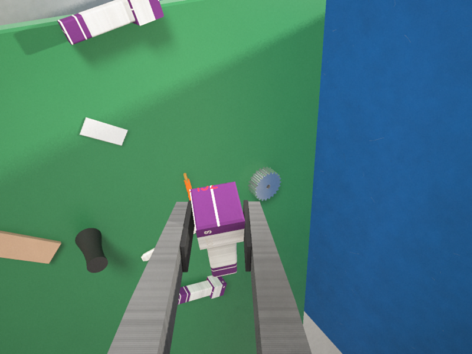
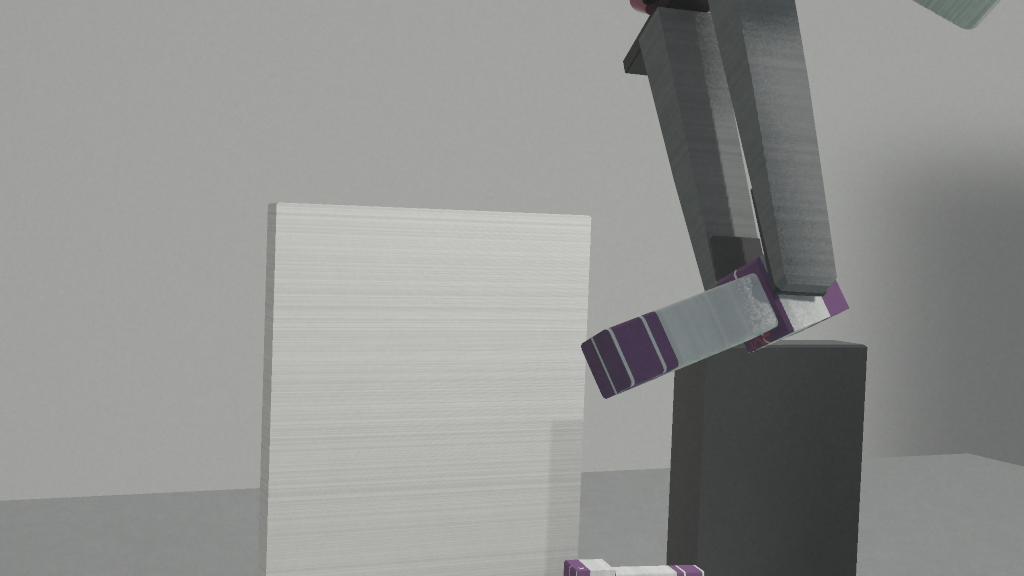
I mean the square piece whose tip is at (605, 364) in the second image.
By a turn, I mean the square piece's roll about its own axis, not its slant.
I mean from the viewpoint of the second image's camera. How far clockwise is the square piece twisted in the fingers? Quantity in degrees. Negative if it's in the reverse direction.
11
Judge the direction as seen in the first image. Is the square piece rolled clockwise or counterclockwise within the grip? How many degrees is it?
Counterclockwise, 11°
